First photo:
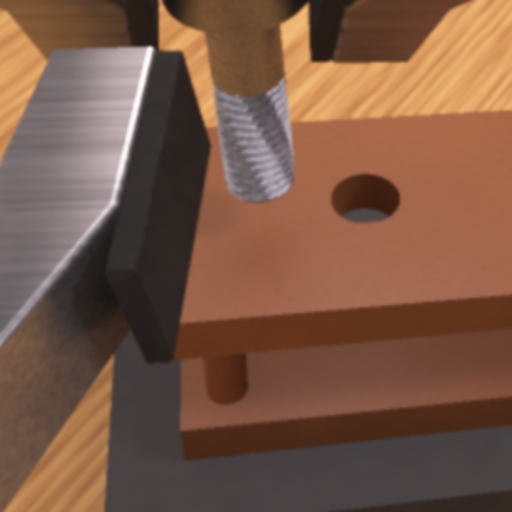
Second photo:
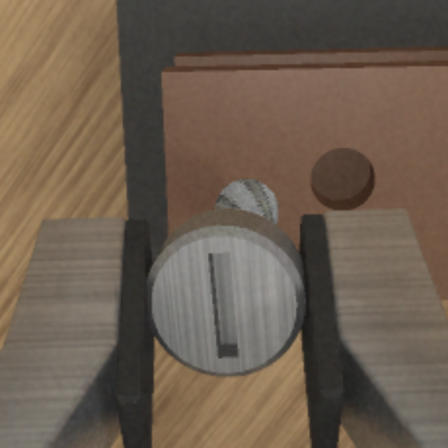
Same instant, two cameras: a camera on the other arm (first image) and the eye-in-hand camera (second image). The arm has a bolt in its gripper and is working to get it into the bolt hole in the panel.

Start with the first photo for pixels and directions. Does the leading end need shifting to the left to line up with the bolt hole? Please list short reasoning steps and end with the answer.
Leading end at (260, 179), bolt hole at (365, 198)
Gap along the axis ≈ 6.4 mm
Pushed straight in, it lands at (262, 217)
Its miss has a component of 103.4 px to the left
Scale that way ≈ 8.42 px/mm
Offset = 103.4 / 8.42 = 12.3 mm
=> no
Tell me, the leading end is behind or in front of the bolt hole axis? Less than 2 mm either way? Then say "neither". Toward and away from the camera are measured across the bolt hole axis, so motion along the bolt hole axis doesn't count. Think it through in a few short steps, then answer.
The first photo: leading end at (260, 179), bolt hole at (365, 198)
The second photo: leading end at (247, 207), bolt hole at (342, 179)
Let g be the gap along the axis, d the offset away from the first photo's camera, and s the offset to the right in the first photo
s ≈ -12.3 mm
In the first photo it looks 2.0 mm out along the axis: 0.7 g + 0.72 d + 0.04 s = 2.0
In the second photo it looks -0.5 mm out along the axis: 0.23 g - 0.9 d + 0.36 s = -0.5
Solving: g = 6.4 mm, d = -2.7 mm
=> in front
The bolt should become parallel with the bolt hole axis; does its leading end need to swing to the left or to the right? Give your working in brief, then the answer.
Leading end at (260, 179)
20 mm back along its center line: (245, 48)
If it were straight, that would be at (254, 45)
The difference has a component of 8.9 px to the left
At about 9.69 px/mm, that's 8.9 / 9.69 = 0.9 mm
Its tail end leans asin(0.9 / 20) = 3° that way, so its leading end points to the right
=> left
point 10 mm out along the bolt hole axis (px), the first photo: (367, 138)
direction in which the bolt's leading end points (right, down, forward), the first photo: [-0.05, 0.75, 0.66]
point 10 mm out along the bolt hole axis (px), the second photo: (348, 197)
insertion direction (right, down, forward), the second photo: [0.03, -0.27, 0.96]
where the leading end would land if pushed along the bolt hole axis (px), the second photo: (248, 196)
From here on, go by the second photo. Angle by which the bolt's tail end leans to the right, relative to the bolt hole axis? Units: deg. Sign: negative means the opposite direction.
-3
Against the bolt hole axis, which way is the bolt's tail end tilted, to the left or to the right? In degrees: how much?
left, 3°
